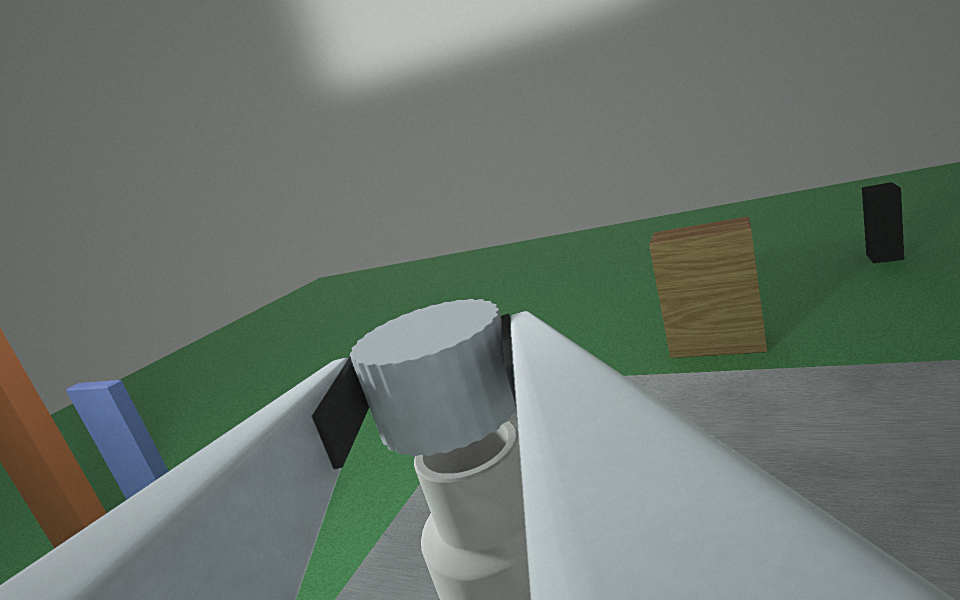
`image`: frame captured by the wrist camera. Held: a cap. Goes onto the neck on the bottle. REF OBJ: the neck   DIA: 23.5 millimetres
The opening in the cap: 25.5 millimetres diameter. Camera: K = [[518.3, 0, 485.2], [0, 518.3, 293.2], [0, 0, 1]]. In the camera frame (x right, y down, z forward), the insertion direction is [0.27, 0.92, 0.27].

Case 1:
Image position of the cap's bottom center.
(451, 410)
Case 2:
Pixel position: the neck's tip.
(465, 444)
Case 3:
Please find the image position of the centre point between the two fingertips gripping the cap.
(436, 356)
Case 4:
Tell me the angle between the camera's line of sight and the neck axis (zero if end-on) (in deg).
59
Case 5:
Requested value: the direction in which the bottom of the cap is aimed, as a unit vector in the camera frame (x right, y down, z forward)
[0.27, 0.92, 0.27]
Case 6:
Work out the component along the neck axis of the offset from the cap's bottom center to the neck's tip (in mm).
11.0
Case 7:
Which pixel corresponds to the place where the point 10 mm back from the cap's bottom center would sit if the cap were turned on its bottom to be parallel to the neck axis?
(437, 366)
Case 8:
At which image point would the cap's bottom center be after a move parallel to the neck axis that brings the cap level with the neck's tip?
(466, 456)
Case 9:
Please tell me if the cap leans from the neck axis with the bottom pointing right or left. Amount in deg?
0 degrees
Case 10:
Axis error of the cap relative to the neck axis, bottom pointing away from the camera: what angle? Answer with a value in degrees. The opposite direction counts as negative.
0
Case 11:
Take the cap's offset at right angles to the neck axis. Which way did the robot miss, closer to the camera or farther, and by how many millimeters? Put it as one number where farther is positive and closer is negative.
-4.4 mm
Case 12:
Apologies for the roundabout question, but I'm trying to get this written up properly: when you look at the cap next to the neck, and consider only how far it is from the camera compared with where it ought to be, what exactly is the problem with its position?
It's too close to the camera
